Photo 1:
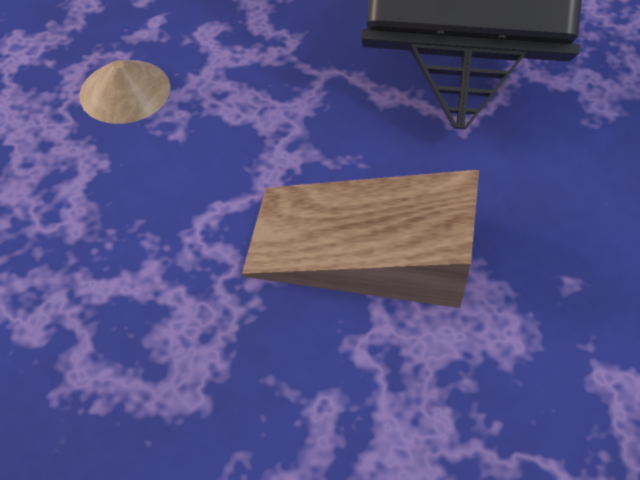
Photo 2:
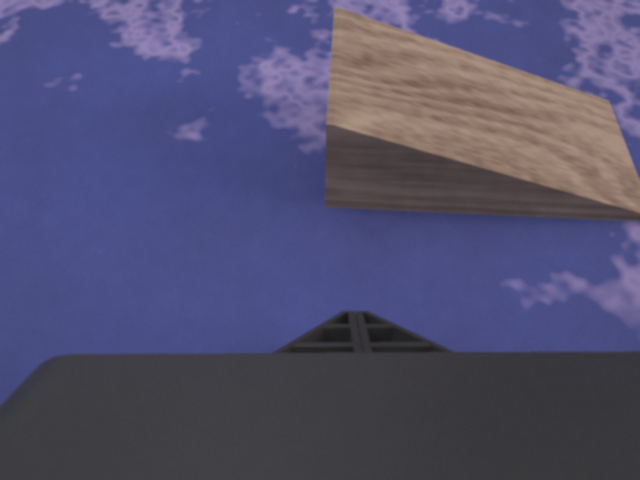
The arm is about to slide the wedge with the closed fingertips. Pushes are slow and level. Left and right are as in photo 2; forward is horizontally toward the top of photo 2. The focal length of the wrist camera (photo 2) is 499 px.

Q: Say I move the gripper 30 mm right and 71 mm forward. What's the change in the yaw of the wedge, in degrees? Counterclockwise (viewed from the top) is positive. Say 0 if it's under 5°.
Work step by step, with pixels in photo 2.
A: The push goes from [354, 326] to [431, 140].
In photo 2, it goes mostly up.
The center of mass is at [440, 125].
The push's line passes through the center of mass.
Pushing up, through the center of mass, slides it with almost no turn.
Answer: 0

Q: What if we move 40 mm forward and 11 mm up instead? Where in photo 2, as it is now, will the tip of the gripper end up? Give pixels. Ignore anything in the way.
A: [351, 191]

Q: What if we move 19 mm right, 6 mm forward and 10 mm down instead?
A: [416, 323]
